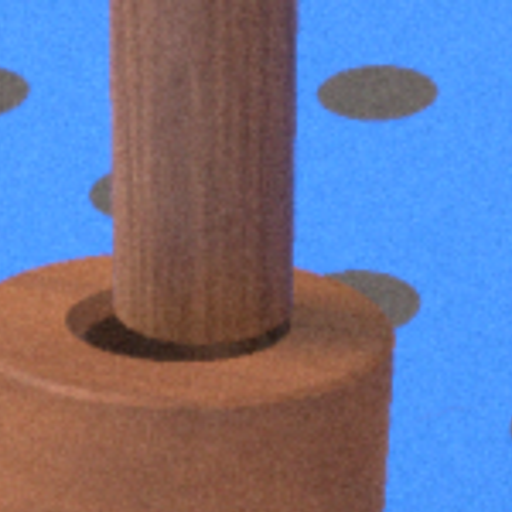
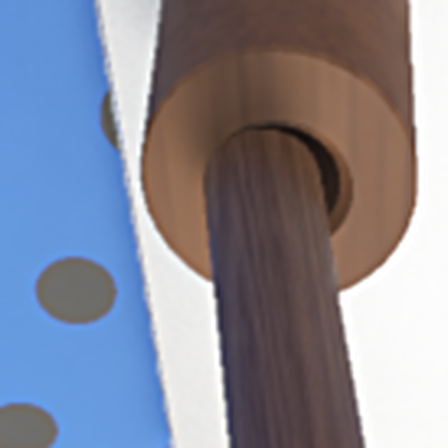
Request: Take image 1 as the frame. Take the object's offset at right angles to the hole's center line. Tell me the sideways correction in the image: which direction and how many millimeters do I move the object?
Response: Left, 1.5 mm
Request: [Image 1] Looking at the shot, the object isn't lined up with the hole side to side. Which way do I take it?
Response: Left
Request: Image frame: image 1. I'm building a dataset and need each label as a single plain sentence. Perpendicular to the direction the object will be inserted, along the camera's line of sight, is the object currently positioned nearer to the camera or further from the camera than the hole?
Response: It is positioned further from the camera.
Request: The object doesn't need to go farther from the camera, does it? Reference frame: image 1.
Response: No, it doesn't.
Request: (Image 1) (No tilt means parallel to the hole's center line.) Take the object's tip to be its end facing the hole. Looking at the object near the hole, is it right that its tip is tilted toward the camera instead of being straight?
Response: No
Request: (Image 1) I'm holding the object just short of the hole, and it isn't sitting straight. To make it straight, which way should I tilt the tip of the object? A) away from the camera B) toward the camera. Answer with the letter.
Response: B
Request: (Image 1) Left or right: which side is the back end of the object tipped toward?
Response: Left
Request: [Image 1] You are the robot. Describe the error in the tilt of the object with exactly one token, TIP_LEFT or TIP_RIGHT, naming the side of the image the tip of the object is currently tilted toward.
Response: TIP_RIGHT
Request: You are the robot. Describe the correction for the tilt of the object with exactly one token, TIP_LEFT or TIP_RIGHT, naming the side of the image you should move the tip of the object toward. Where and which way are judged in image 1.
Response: TIP_LEFT
